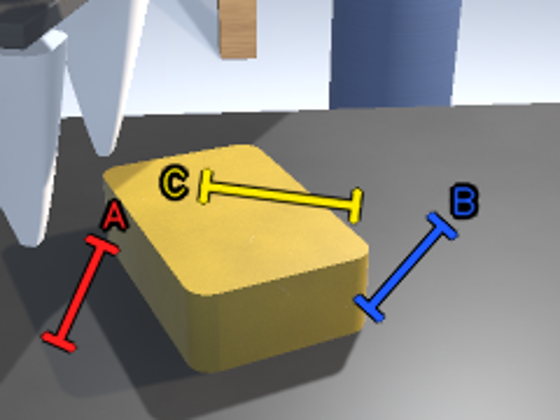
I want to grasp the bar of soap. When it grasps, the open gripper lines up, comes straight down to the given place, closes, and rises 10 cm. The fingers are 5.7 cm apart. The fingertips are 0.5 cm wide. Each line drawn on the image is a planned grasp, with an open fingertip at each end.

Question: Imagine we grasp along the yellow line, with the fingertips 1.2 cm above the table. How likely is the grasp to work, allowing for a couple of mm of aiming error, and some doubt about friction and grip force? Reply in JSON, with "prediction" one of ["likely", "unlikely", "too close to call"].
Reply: {"prediction": "unlikely"}
